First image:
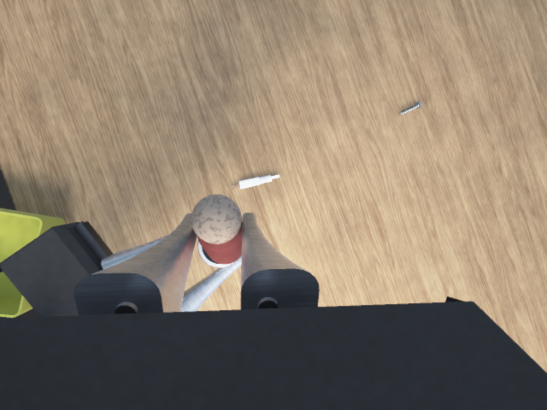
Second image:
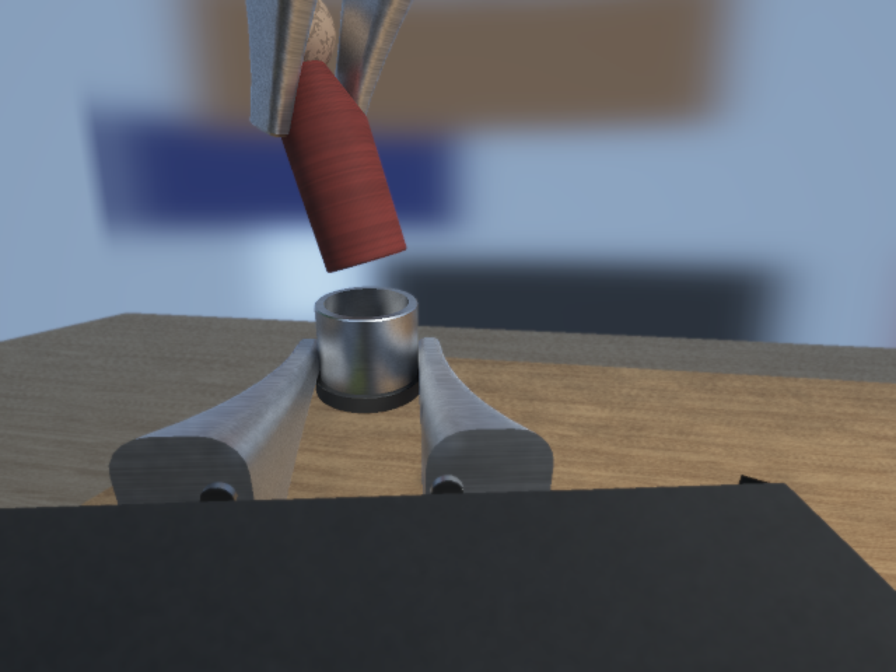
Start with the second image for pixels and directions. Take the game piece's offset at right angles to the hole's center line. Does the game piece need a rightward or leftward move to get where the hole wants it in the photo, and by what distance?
Leftward, 0.7 mm
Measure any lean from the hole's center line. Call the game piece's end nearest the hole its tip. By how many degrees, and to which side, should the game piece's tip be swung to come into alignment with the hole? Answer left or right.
16 degrees, left
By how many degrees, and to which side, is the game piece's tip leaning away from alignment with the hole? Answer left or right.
16 degrees, right
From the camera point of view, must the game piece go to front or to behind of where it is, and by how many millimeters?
To front, 4.4 mm
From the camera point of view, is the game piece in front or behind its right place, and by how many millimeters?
Behind, 4.4 mm
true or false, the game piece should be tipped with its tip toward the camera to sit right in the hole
false
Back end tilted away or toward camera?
away
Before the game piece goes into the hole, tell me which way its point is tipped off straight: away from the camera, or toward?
Toward
